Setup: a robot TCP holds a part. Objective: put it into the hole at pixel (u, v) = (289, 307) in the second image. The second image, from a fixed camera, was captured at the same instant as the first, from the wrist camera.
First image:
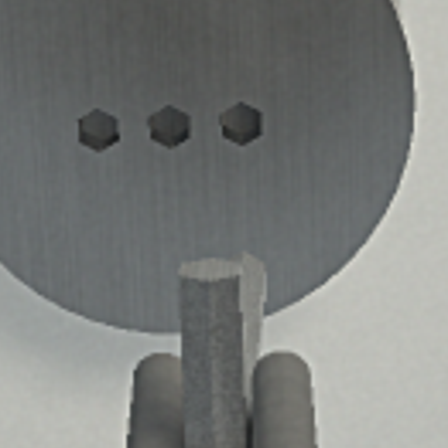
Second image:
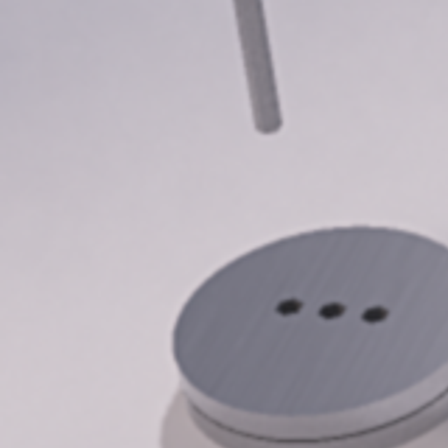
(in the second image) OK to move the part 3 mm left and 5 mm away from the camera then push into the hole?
No. That move goes the wrong way. Swing the part's rear end 2° left, pivoting on its tip. Move the part 3 mm left and 5 mm towards the camera. Then push it straight in.
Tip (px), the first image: (243, 273)
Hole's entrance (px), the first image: (241, 124)
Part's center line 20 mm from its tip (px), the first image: (234, 357)
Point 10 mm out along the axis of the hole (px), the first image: (242, 149)
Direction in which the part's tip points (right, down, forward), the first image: [0.11, -0.30, 0.95]
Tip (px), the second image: (269, 128)
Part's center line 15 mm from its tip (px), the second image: (255, 47)
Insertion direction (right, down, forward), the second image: [0.06, 0.81, 0.59]
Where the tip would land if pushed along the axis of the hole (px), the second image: (303, 285)
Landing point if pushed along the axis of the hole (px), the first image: (242, 178)
